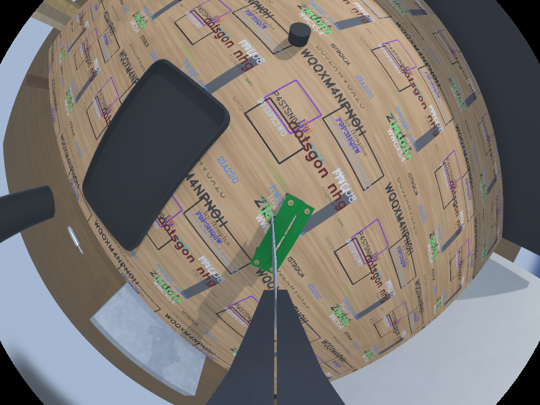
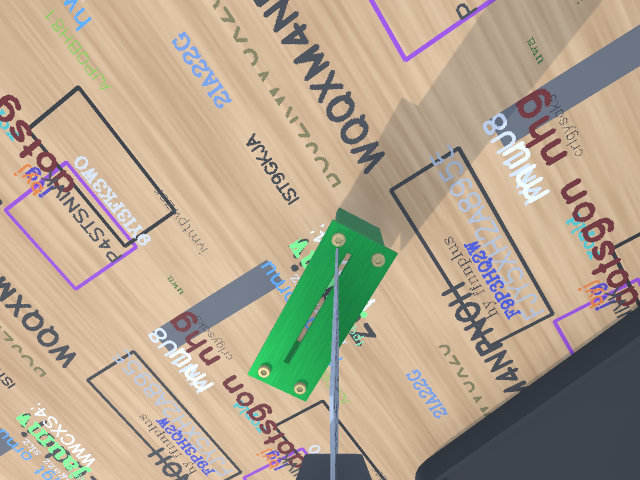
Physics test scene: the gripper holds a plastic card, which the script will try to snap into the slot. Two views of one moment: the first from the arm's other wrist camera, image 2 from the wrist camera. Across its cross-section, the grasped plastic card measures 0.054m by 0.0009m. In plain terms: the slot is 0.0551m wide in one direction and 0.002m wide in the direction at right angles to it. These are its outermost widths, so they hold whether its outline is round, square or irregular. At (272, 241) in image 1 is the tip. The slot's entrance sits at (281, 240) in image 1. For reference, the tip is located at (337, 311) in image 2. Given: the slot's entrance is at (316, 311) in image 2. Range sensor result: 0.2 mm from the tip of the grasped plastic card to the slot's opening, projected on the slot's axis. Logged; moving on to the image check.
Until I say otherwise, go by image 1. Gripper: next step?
Turn the plastic card 29° clockwise, as seen from its back end. Shift the plastic card 8 mm right and 1 mm away from the camera. Then push it straight in.
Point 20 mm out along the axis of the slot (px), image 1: (283, 250)
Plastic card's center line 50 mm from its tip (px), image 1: (274, 269)
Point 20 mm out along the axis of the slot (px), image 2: (313, 337)
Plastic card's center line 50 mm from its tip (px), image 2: (335, 392)
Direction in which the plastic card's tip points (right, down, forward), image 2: [0.05, -0.31, 0.95]
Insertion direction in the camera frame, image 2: [0.05, -0.31, 0.95]
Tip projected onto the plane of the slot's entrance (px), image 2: (337, 311)
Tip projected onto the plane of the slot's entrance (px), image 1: (272, 240)
